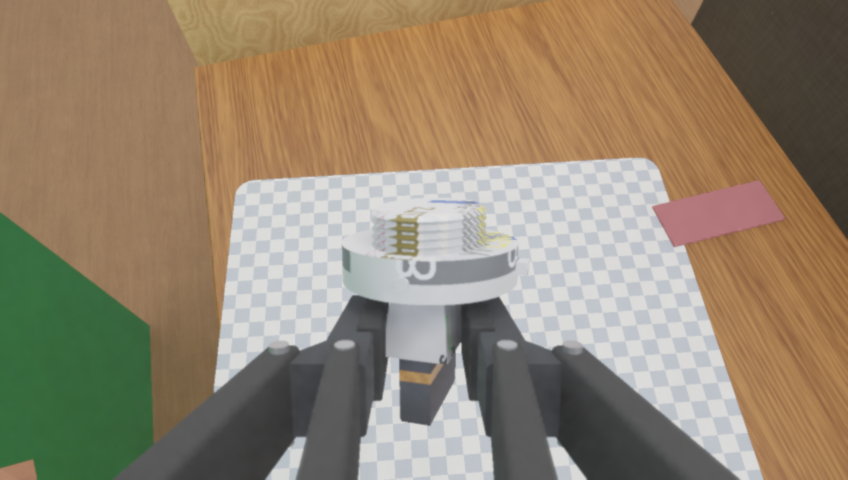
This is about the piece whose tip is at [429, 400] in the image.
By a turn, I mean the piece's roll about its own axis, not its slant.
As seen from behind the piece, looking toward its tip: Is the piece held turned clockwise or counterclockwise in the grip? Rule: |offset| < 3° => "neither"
Clockwise
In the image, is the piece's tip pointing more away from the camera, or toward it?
Away
